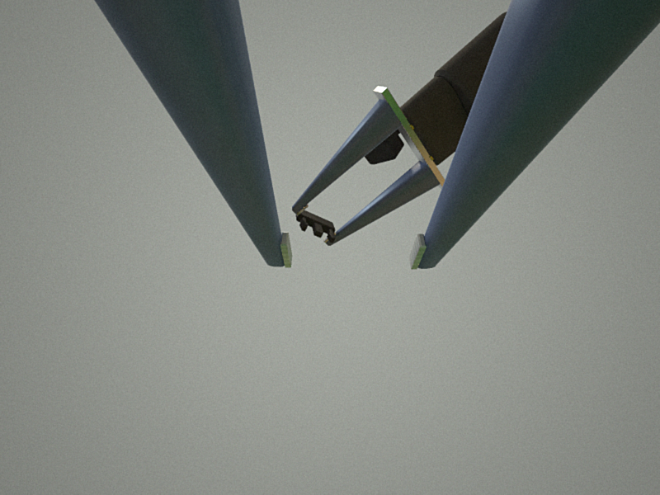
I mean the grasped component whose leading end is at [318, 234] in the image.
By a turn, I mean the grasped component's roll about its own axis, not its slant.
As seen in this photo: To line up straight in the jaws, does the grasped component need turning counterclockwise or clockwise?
clockwise

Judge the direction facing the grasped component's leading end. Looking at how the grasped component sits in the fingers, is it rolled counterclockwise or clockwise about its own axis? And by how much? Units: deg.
counterclockwise, 21 degrees

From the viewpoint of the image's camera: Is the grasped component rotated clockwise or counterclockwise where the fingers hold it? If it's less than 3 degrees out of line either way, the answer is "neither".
counterclockwise
